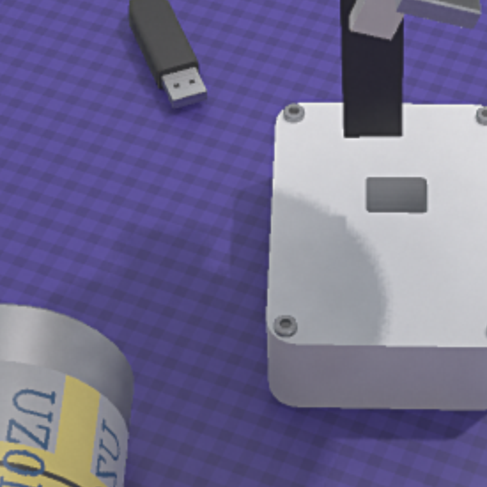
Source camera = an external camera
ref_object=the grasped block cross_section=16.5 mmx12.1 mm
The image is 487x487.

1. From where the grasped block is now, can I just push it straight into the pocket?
No. Shift the grasped block 0.77 cm right and 0.48 cm to the far side. Then push it straight in.
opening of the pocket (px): (396, 194)
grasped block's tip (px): (372, 124)
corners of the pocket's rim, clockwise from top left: (365, 176), (427, 177), (427, 213), (365, 212)
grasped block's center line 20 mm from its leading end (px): (372, 72)
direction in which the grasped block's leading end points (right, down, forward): [0.03, 0.68, 0.74]
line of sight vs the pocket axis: 41°
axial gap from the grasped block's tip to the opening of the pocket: 3.53 cm
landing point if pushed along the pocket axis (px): (369, 205)
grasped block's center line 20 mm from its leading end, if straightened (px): (374, 74)
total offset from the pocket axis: 0.91 cm
